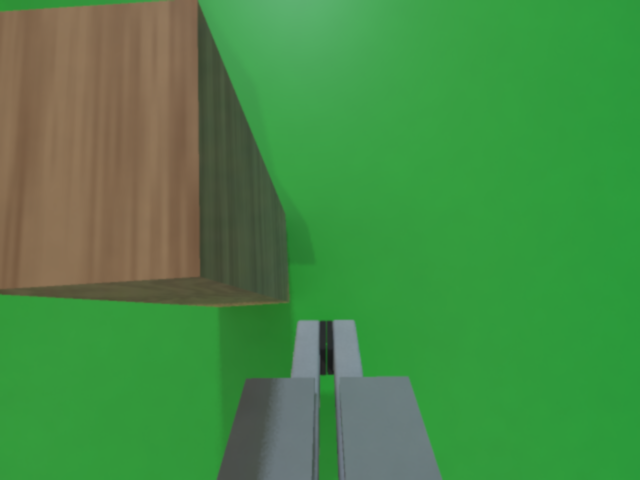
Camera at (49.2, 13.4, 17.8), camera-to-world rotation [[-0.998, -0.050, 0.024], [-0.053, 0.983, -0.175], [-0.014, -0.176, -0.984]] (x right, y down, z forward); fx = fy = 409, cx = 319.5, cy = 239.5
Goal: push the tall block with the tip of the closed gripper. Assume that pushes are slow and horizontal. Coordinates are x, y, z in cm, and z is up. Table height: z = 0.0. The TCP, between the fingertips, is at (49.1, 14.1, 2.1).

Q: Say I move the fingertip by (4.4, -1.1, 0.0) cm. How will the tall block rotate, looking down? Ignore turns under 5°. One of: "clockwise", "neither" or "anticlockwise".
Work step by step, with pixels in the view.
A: The push goes from (326, 332) to (213, 296).
In the view, it goes mostly left.
The center of mass is at (213, 230). Projected to the push's height, it's at (243, 252).
The push's line passes below the center of mass.
Pushing left, below the center of mass, turns it clockwise.
Answer: clockwise

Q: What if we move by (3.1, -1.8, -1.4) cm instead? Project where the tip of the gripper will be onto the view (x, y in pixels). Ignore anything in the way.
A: (255, 282)

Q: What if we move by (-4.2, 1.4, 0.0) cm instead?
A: (439, 378)
